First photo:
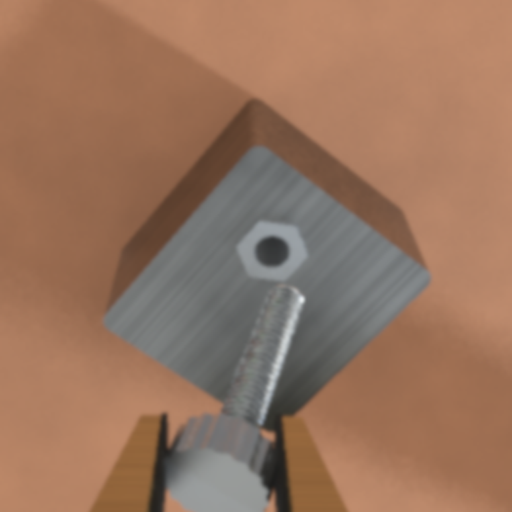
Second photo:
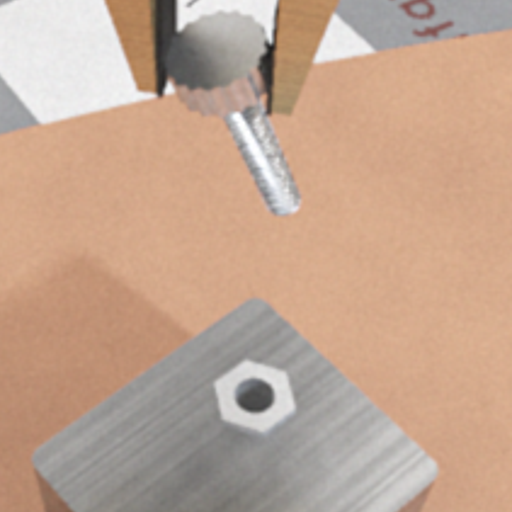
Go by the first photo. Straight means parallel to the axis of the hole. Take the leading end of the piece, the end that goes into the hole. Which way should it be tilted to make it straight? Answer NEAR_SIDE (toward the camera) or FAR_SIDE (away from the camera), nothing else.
FAR_SIDE
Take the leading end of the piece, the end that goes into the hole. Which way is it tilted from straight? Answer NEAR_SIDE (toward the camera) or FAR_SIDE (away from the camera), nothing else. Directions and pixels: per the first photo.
NEAR_SIDE
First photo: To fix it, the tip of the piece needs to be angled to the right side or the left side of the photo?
It needs to be angled to the left side.
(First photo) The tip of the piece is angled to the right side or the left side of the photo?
It is angled to the right side.
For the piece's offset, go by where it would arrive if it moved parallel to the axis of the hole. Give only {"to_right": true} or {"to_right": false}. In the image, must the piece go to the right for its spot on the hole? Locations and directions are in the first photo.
{"to_right": false}
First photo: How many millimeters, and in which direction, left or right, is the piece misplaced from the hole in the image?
2 mm, right
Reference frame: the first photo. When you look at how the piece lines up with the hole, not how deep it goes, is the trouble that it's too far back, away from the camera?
No
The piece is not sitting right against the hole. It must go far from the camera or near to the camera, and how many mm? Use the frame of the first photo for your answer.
Far from the camera, by 12 mm.
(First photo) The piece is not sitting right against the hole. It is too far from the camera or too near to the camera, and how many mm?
Too near to the camera, by 12 mm.
